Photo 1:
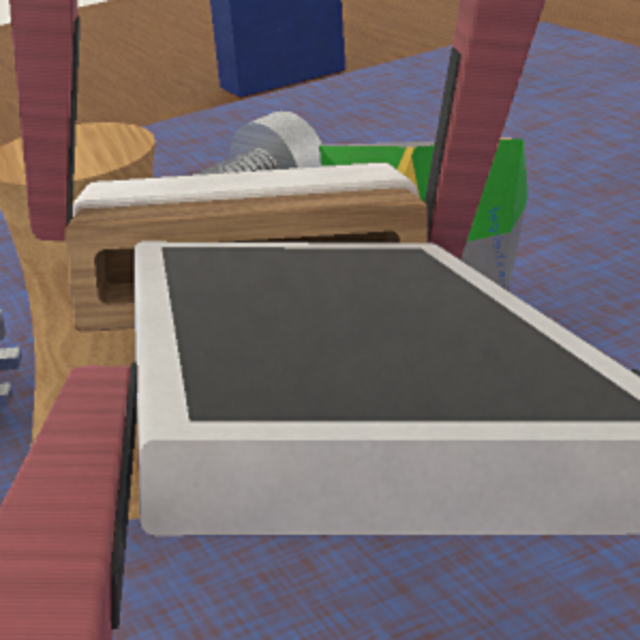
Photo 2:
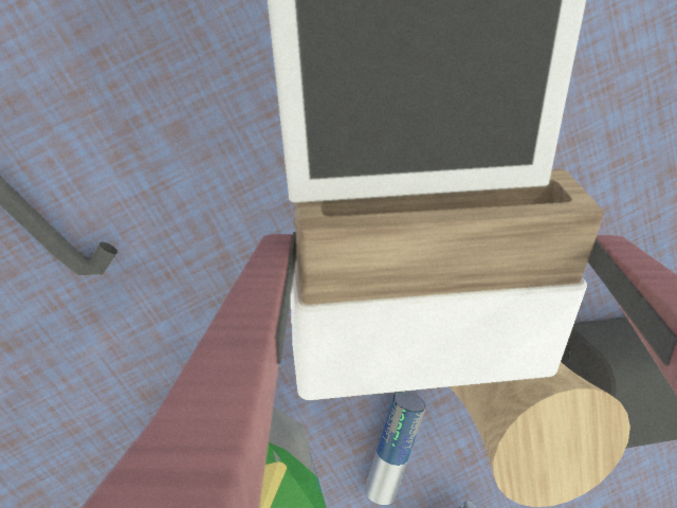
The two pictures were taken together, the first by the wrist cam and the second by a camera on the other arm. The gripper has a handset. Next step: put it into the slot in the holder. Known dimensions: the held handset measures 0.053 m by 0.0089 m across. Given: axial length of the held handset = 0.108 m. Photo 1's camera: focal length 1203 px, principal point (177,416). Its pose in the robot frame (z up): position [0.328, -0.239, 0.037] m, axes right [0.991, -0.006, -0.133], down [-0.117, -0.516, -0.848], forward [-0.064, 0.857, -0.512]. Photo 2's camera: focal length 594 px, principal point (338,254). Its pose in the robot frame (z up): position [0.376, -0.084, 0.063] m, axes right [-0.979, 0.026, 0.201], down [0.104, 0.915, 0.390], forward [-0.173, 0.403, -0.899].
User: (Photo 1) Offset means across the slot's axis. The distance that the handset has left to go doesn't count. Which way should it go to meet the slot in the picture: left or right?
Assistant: Left

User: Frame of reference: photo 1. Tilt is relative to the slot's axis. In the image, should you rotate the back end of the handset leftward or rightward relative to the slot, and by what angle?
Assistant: Leftward, 4°

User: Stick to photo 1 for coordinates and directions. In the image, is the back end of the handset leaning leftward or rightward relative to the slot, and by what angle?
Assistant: Rightward, 4°

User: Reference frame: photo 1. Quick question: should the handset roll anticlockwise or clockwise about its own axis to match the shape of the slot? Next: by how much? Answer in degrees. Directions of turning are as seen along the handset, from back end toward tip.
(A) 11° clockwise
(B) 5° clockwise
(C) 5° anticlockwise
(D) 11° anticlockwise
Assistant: C

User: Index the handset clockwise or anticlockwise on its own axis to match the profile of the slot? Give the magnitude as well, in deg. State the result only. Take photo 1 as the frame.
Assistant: anticlockwise, 5°

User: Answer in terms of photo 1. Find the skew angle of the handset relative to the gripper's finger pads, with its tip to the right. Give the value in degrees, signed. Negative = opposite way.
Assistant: -3

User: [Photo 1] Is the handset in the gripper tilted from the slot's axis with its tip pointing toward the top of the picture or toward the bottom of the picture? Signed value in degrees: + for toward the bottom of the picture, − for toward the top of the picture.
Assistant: +1

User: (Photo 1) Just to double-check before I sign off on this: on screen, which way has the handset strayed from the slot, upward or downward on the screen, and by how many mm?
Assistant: Upward, 0.7 mm

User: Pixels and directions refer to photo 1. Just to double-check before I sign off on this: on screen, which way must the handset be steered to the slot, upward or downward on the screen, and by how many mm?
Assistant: Downward, 0.7 mm
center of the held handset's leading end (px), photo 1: (287,268)
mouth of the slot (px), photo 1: (247,268)
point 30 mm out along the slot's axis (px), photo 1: (253,305)
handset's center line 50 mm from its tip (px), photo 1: (334,335)
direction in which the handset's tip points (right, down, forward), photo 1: [-0.04, -0.29, 0.95]
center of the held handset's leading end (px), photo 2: (416,182)
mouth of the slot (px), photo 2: (445,197)
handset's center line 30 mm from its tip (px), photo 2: (423,36)
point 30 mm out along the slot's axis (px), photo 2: (466,56)
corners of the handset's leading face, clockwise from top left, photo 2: (289,180), (536,163), (550,185), (289,202)
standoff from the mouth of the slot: 4.1 mm
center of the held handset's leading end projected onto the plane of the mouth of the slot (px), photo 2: (414,199)
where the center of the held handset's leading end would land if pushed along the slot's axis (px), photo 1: (285,264)
